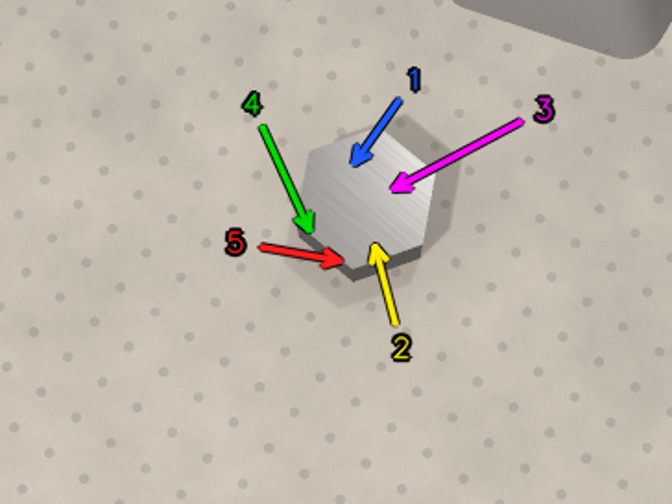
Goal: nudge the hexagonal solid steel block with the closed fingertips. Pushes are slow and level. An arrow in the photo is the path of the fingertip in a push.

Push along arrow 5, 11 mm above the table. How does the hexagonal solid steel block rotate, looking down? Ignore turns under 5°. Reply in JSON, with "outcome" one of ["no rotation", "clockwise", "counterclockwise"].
{"outcome": "counterclockwise"}
